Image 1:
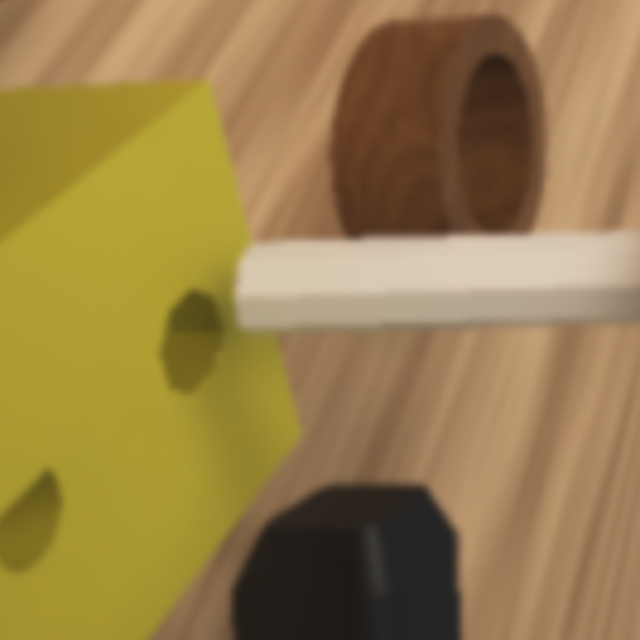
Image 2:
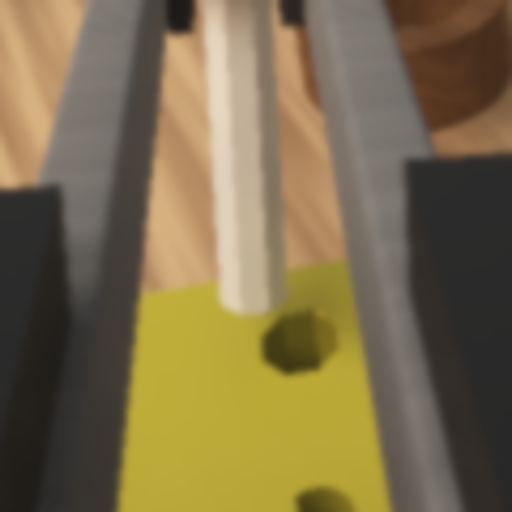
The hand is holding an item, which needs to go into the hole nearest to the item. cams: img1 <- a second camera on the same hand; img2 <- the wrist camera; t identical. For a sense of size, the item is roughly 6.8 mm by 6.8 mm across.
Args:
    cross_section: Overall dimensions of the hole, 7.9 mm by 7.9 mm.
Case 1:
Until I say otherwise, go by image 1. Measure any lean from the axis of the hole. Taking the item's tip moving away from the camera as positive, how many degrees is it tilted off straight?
-12°
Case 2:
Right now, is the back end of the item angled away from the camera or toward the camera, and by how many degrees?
Away from the camera, 12 degrees
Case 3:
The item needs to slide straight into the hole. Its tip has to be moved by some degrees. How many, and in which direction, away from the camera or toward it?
12 degrees, away from the camera.
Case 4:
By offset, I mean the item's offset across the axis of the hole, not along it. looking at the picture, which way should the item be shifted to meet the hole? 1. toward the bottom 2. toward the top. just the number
1
